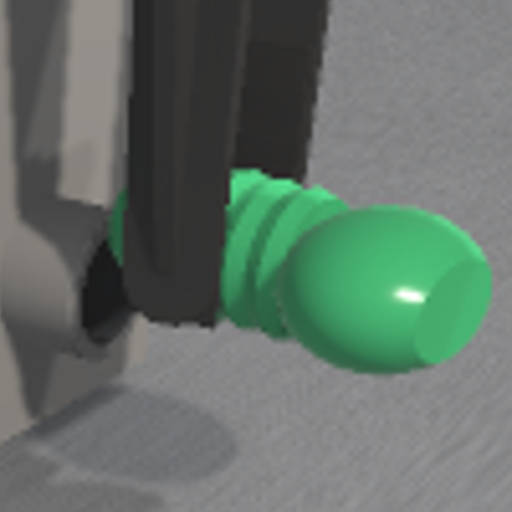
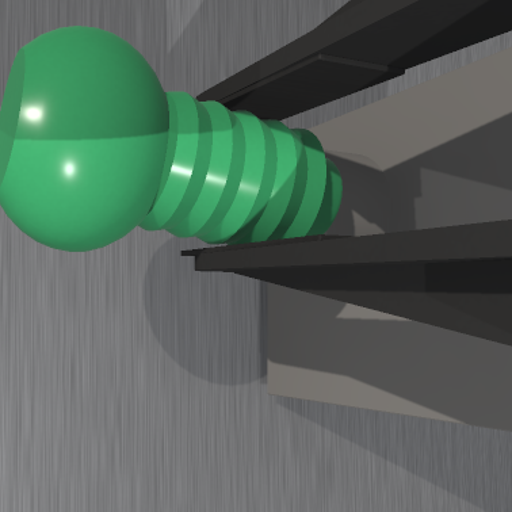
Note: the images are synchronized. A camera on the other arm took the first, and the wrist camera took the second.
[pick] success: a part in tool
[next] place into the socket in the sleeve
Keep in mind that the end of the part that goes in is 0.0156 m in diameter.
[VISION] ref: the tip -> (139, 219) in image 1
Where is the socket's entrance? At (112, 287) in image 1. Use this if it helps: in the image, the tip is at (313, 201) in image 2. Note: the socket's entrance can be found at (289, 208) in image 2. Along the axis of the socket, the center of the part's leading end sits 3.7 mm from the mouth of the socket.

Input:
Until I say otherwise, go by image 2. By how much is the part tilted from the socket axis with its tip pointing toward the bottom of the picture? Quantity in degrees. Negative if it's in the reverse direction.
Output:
7

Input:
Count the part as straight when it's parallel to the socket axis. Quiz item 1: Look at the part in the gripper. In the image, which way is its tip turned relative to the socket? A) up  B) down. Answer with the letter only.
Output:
B

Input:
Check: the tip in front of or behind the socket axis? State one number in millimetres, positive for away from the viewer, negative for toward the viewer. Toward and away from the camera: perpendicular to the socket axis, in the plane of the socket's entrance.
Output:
-11.6

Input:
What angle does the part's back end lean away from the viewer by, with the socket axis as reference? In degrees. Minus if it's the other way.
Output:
2

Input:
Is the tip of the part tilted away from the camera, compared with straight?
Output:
No

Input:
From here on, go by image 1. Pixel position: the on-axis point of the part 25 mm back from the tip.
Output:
(272, 257)

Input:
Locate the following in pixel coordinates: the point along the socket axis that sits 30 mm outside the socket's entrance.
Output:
(280, 331)

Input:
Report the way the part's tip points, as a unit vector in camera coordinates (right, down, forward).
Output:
[-0.78, -0.36, 0.51]

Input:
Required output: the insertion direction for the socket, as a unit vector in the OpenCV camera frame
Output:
[-0.85, -0.31, 0.42]

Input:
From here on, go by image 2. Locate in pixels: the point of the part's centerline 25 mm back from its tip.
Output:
(189, 168)

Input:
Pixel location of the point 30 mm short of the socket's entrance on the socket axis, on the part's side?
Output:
(149, 195)

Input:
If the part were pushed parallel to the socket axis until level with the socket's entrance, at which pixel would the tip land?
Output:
(330, 202)

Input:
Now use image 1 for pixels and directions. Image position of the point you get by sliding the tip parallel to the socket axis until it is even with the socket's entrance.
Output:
(118, 214)
